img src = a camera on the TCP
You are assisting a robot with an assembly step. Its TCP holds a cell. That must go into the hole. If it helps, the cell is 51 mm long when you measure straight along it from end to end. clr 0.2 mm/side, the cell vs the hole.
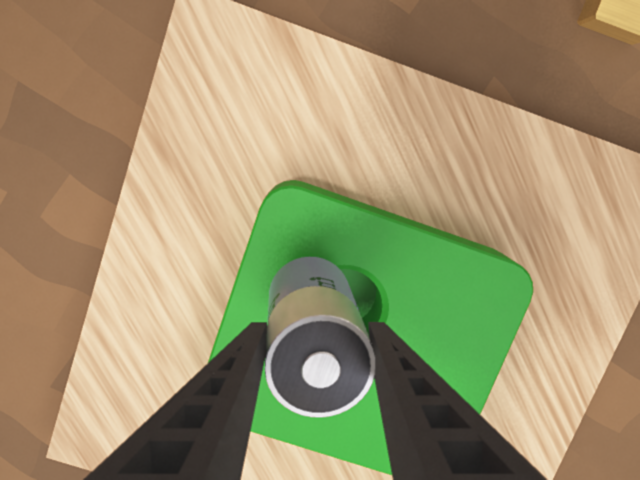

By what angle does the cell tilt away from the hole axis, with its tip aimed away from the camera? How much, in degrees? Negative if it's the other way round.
-3

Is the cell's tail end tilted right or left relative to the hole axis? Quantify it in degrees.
Right, 3°

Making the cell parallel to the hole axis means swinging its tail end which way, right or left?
Left

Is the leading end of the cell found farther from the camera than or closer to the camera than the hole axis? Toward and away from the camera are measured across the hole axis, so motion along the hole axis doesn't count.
Closer
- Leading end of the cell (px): (309, 295)
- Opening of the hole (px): (344, 308)
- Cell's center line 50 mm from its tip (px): (320, 368)
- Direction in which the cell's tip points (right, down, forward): [-0.07, -0.24, 0.97]
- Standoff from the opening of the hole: 7.8 mm
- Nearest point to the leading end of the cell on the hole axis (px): (345, 316)
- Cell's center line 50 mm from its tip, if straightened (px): (308, 359)
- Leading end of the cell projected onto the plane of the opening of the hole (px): (309, 288)
